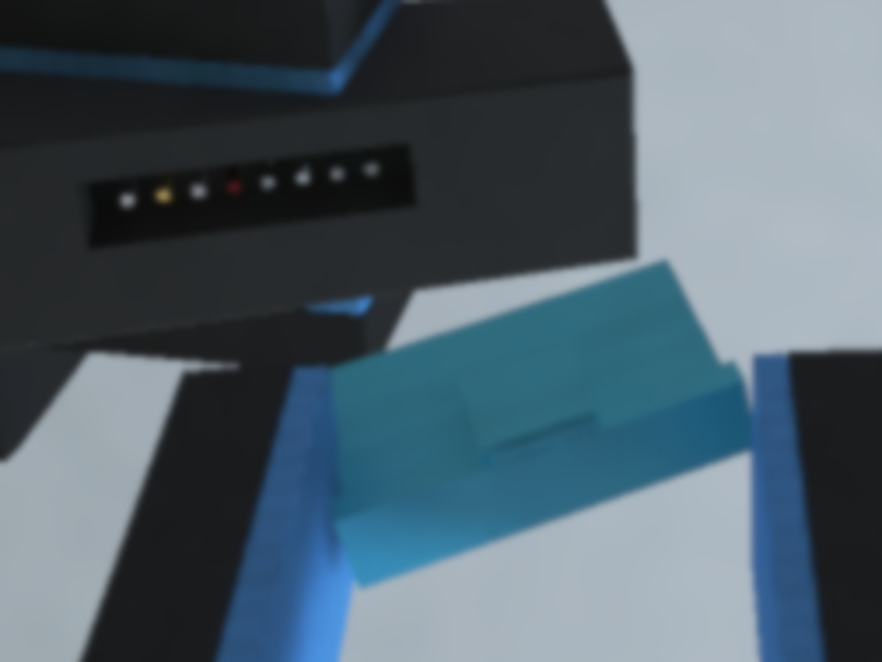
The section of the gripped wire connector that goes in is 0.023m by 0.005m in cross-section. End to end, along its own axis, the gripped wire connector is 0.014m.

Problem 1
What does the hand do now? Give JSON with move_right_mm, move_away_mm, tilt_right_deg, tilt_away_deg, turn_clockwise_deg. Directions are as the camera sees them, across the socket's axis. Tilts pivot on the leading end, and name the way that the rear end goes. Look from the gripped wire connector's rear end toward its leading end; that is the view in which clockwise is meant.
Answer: {"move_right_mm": -15.4, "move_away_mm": 0.6, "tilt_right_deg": -4, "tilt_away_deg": 0, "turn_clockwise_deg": 9}
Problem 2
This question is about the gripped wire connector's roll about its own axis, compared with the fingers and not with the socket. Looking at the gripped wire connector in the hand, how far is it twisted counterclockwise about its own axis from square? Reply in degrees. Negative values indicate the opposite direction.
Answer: +9
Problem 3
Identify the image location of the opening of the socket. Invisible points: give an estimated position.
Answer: [251, 195]
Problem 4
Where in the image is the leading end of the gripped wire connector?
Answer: [503, 341]
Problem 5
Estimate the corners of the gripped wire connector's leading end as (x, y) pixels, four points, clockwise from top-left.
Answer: [317, 370], [666, 255], [678, 315], [338, 429]
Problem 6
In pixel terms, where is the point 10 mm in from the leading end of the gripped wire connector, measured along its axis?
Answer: [538, 439]
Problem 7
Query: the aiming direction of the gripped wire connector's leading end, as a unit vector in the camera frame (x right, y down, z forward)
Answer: [-0.32, -0.46, 0.83]
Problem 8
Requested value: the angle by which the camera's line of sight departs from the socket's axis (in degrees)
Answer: 32°
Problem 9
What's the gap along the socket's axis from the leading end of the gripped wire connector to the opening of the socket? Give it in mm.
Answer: 23 mm
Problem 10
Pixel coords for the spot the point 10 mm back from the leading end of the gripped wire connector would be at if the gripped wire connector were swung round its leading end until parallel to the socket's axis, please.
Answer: [526, 441]
